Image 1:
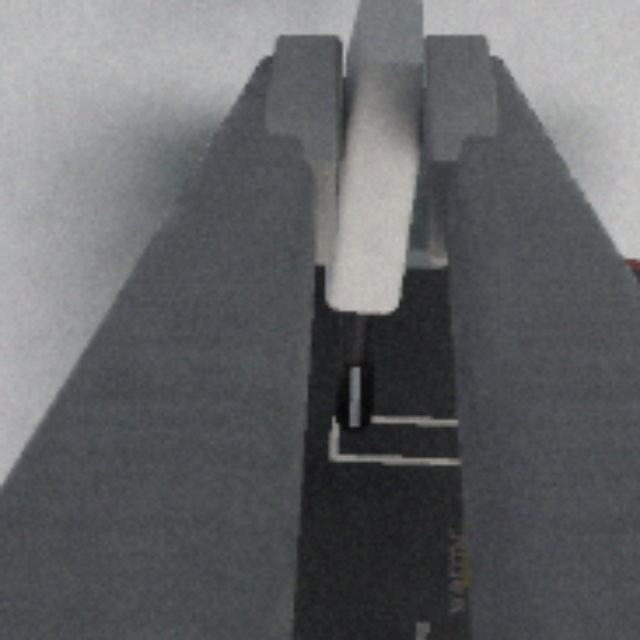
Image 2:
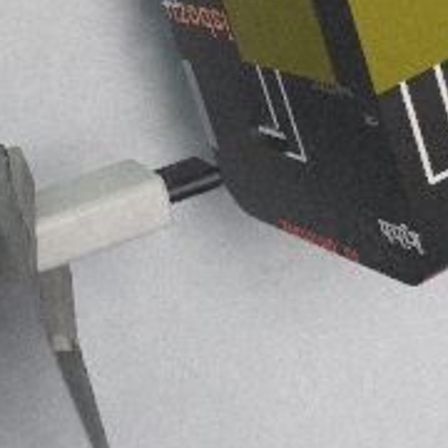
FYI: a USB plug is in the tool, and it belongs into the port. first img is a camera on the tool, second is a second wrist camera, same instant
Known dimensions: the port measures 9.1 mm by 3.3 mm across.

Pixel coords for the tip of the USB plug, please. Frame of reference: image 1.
(353, 330)

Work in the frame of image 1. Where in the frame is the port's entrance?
(355, 390)

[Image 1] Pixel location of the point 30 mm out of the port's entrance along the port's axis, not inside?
(360, 135)

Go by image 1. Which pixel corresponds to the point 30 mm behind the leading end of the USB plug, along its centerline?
(391, 34)

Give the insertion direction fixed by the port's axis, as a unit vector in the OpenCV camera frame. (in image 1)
[-0.02, 0.81, 0.59]

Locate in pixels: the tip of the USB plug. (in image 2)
(209, 170)

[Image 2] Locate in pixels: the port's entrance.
(267, 136)

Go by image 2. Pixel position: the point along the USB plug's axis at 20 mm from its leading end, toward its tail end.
(45, 227)

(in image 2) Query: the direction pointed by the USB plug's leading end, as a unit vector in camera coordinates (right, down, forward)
[0.93, -0.31, 0.18]

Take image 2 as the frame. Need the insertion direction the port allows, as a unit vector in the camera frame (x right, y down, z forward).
[0.88, -0.40, 0.27]

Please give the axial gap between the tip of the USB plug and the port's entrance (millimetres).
8.6 mm

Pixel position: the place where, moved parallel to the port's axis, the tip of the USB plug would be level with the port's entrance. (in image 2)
(272, 139)

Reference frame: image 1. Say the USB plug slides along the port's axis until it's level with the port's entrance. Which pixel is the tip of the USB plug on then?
(351, 398)

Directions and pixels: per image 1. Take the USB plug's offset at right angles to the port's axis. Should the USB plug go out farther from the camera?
Yes

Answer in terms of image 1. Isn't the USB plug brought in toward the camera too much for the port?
Yes

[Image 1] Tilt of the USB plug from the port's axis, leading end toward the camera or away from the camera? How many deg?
Toward, 6°

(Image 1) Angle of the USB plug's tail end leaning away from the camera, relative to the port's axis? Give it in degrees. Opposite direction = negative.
6

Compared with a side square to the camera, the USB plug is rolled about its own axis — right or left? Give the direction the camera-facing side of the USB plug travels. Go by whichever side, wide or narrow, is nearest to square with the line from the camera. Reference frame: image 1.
Right

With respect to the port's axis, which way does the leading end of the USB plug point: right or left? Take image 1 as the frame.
Left

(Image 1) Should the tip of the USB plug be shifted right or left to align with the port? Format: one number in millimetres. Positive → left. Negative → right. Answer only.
-0.3

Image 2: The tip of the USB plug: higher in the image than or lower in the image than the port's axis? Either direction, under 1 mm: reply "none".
none
